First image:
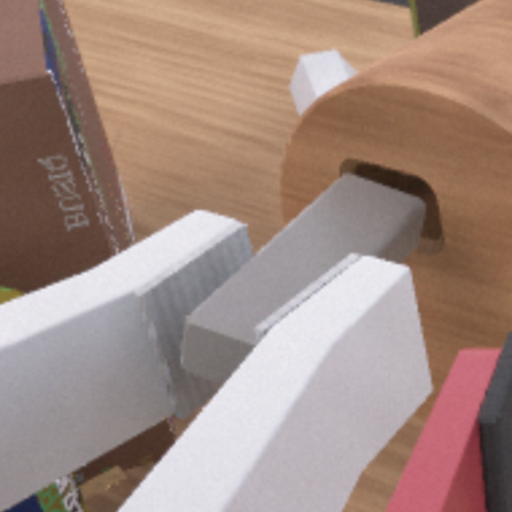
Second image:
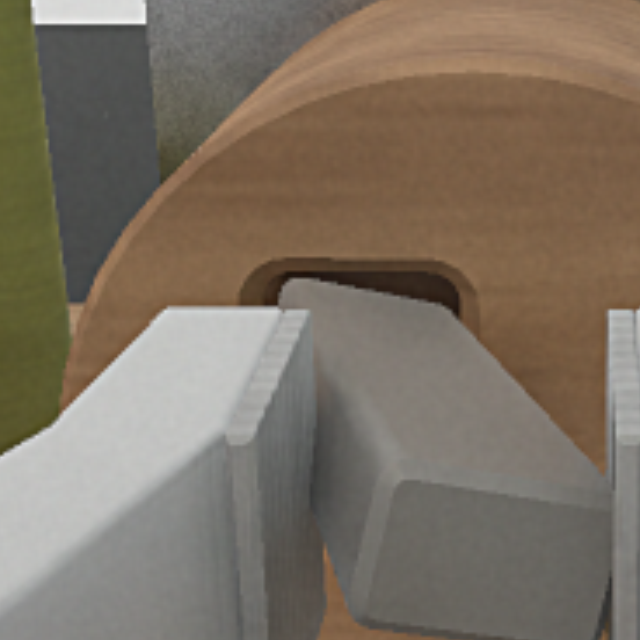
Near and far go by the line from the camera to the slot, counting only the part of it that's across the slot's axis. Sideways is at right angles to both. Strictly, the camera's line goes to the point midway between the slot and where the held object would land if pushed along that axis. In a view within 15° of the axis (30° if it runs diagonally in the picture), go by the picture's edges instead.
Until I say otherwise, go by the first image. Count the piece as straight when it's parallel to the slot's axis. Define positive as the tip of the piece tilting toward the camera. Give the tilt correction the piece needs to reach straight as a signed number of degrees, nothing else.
18
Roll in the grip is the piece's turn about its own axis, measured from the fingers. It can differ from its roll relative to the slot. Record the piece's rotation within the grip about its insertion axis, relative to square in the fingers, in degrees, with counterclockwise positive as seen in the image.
-15°
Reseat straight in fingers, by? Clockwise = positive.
-15°
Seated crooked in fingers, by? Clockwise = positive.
+15°
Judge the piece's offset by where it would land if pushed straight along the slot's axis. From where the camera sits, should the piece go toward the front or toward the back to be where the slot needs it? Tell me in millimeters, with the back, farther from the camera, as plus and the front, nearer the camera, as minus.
+0.8 mm
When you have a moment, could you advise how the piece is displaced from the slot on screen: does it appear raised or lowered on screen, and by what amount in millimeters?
Raised, 0.6 mm
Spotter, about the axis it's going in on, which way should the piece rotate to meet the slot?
Counterclockwise
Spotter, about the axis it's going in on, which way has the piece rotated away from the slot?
Clockwise
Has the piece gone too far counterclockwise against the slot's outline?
No
